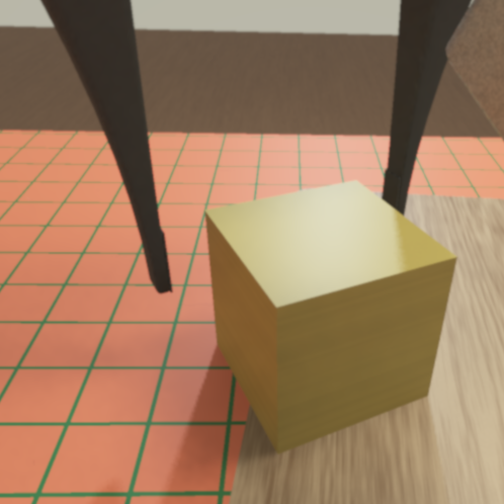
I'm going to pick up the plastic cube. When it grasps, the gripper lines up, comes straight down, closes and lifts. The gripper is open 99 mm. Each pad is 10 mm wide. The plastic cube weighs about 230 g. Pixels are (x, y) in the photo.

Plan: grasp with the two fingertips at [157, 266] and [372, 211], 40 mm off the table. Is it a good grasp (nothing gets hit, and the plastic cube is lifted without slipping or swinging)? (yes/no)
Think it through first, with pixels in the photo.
Way in: clear.
Between the pads: nothing. They close 3 mm to the side of it.
Answer: no
